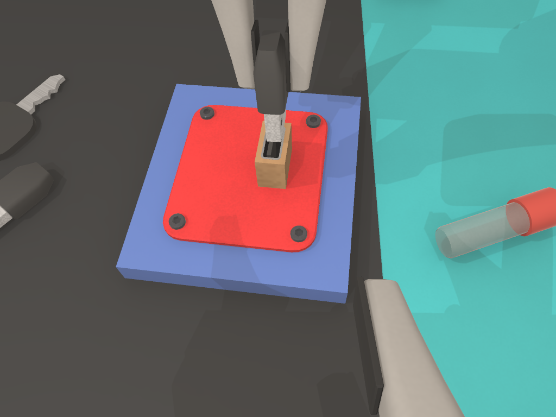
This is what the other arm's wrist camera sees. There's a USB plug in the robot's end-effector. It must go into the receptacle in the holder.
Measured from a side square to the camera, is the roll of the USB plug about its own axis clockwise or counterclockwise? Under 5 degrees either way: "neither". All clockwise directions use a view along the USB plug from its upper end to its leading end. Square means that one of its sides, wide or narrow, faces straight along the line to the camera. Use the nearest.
Clockwise
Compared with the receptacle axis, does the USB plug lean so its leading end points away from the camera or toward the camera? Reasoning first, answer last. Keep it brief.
Leading end at [276, 128]
30 mm back along its center line: [269, 45]
If it were straight, that would be at [271, 52]
The difference has a component of 6.8 px away from the camera
At about 2.67 px/mm, that's 6.8 / 2.67 = 2.5 mm
Its upper end leans asin(2.5 / 30) = 5° that way, so its leading end points toward the camera
Answer: Toward
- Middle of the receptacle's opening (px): [273, 142]
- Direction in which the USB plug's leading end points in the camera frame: [0.06, 0.58, 0.81]
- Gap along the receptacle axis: 7.7 mm
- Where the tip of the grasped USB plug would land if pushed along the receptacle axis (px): [277, 143]
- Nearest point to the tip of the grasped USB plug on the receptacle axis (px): [272, 126]
